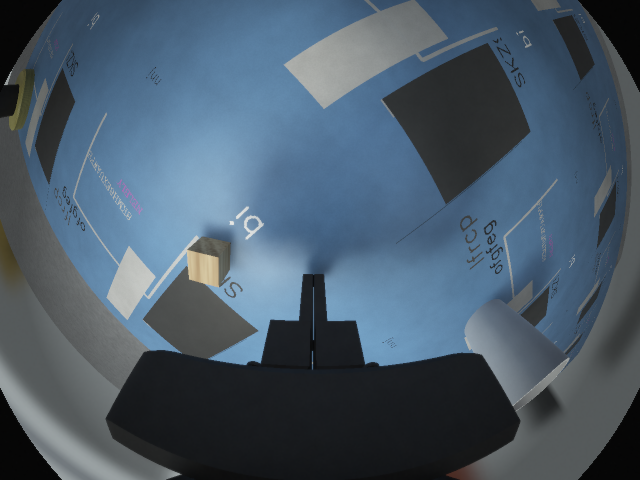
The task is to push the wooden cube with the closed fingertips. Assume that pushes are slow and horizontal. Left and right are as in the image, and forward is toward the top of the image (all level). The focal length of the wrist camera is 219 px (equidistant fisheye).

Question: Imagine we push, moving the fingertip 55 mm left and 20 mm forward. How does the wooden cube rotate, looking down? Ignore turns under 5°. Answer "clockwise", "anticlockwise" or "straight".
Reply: anticlockwise

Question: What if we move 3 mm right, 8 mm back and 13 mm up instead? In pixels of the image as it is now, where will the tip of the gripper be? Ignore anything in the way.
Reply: [319, 304]
